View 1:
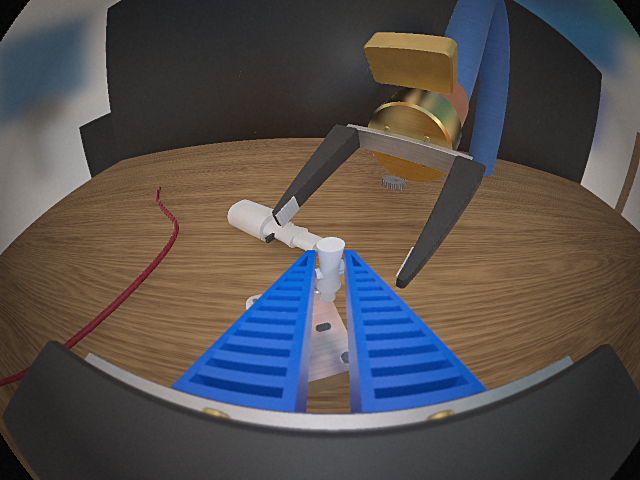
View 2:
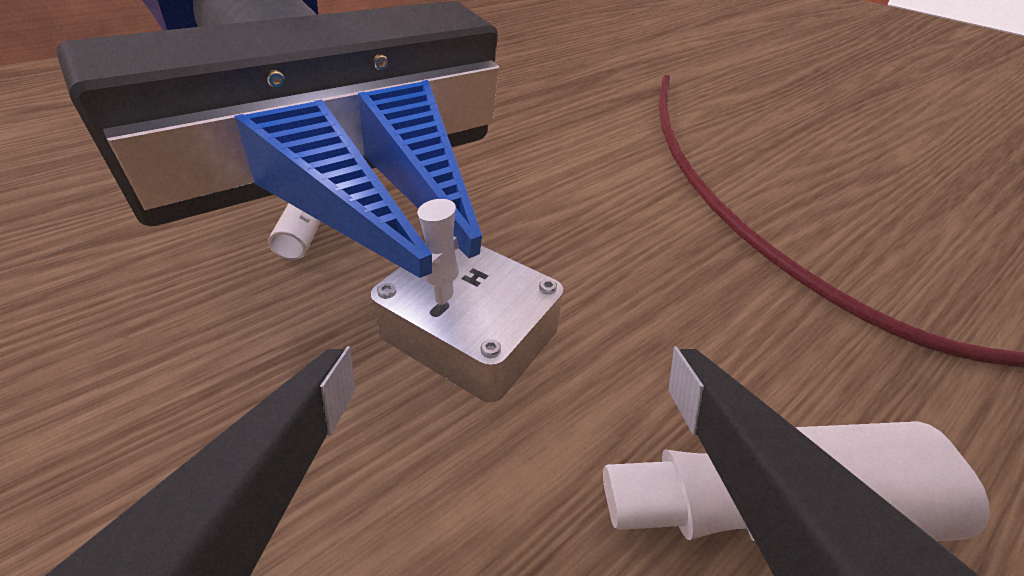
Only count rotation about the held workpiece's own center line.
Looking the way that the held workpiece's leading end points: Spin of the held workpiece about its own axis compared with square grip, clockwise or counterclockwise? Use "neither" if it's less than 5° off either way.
Counterclockwise
